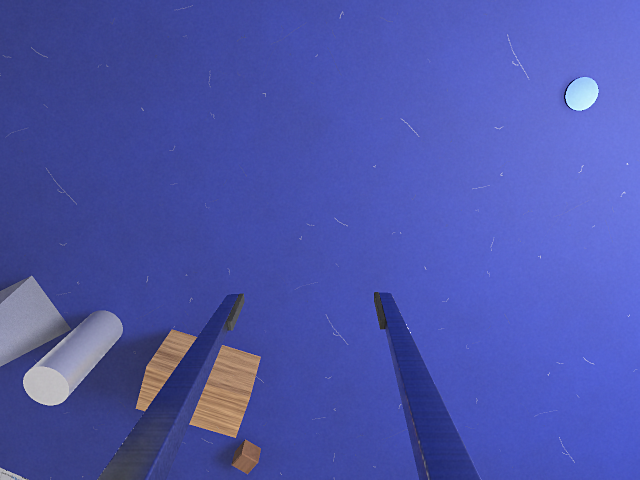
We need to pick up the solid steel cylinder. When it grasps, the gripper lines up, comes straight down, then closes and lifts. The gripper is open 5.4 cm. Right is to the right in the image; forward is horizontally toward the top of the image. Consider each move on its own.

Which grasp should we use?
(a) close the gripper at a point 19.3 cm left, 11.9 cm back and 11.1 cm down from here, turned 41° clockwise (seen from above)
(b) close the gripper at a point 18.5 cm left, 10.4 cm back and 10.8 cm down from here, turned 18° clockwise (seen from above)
(b)

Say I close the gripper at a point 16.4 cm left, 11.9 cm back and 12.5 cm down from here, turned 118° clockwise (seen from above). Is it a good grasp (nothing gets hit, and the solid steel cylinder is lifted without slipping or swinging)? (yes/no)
no

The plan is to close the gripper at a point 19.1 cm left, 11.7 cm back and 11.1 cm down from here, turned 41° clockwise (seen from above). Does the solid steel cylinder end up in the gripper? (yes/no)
no

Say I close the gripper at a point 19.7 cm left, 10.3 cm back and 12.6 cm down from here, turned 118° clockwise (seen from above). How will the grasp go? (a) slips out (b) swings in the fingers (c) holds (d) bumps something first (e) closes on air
a

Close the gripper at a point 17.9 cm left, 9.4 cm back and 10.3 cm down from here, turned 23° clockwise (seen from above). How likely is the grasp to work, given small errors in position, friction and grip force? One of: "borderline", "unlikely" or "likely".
unlikely
